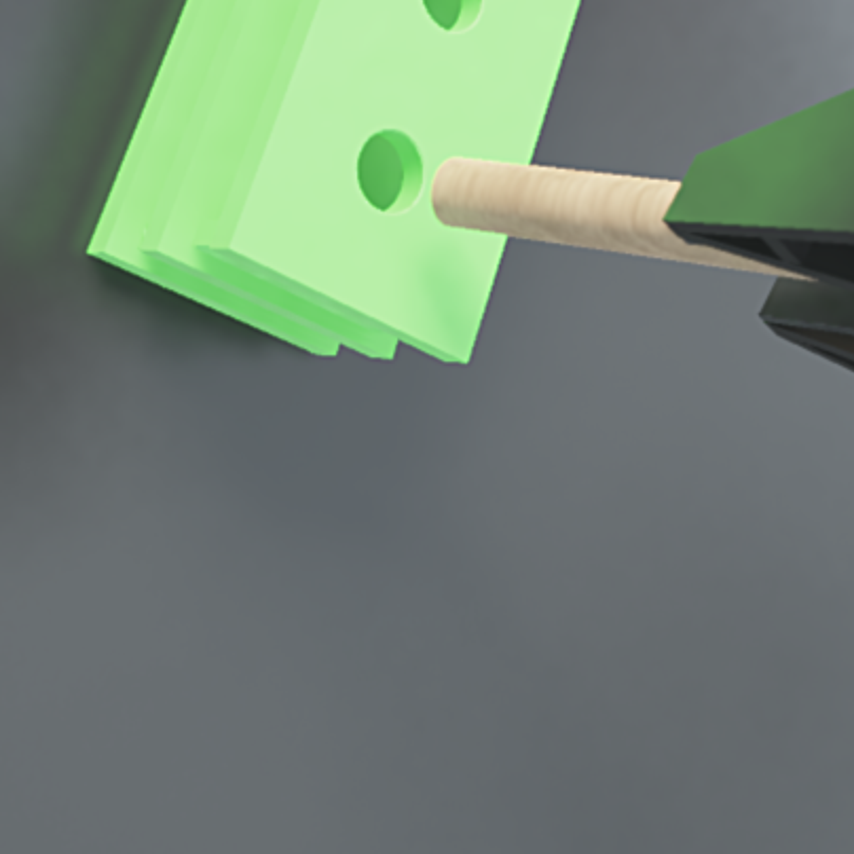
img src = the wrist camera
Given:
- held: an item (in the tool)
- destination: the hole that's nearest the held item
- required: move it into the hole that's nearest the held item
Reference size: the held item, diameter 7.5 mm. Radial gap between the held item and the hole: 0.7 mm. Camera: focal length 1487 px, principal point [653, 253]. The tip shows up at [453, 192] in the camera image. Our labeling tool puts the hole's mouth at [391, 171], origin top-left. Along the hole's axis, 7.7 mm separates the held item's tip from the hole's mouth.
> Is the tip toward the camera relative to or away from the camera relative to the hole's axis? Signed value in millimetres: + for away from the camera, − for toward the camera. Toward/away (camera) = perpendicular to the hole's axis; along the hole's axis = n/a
2.0

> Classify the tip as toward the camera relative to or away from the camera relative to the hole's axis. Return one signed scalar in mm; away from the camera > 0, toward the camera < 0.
2.0

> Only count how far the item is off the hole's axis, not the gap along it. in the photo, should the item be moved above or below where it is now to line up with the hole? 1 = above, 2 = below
1

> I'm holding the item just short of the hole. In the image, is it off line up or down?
down

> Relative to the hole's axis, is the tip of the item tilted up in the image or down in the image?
Up

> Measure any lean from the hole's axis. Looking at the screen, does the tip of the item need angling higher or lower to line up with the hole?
Lower

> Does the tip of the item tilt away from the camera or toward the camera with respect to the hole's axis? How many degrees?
10° toward
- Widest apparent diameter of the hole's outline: 83 px
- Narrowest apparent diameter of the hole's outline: 66 px
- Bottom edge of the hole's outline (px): [395, 213]
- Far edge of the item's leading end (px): [475, 189]
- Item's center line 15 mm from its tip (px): [568, 207]
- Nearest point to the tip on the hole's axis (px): [437, 168]
